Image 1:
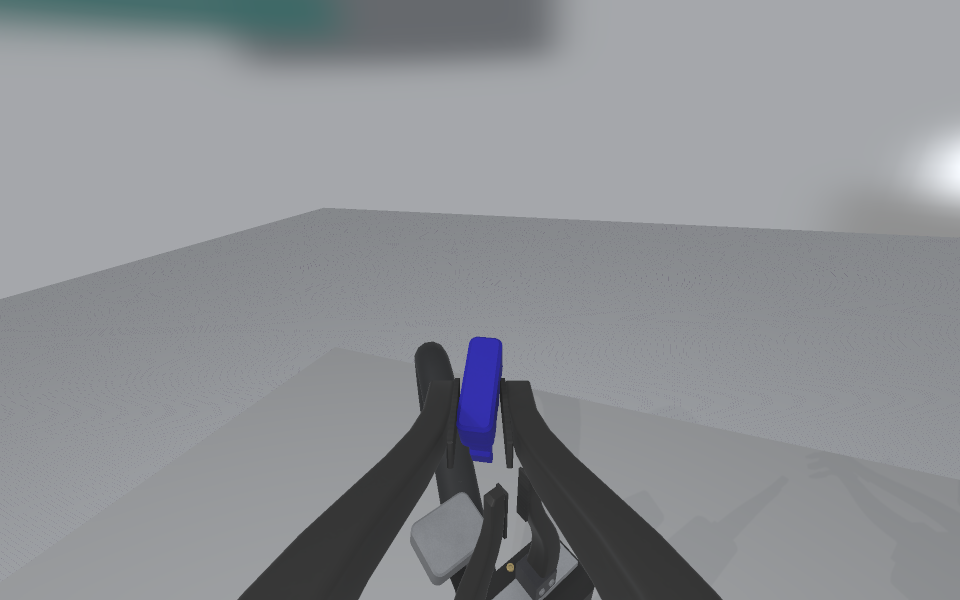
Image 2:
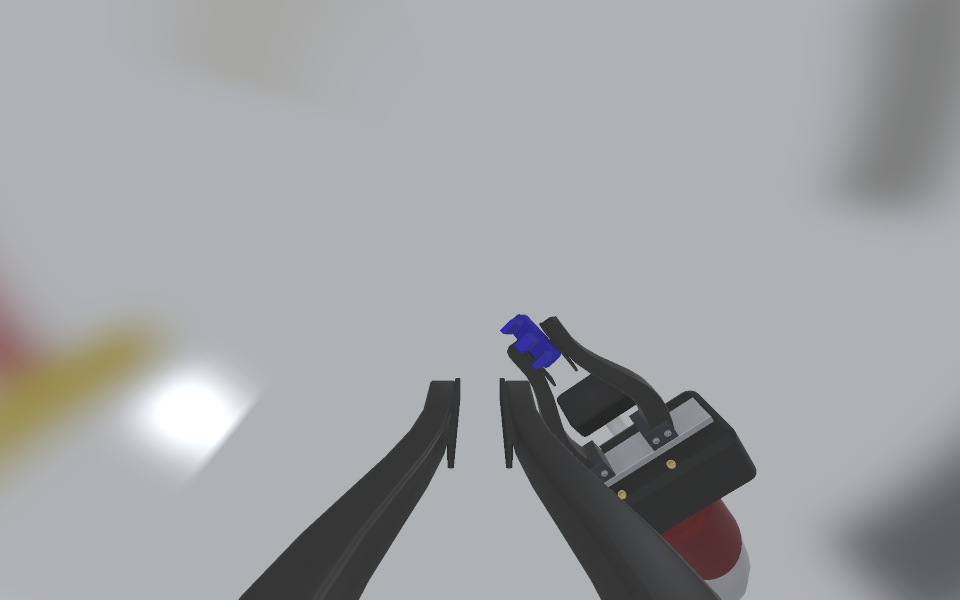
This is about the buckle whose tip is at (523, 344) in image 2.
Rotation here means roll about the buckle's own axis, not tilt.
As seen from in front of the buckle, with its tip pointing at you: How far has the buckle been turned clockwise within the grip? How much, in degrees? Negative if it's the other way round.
-8
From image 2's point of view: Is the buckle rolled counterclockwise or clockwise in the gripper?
Counterclockwise
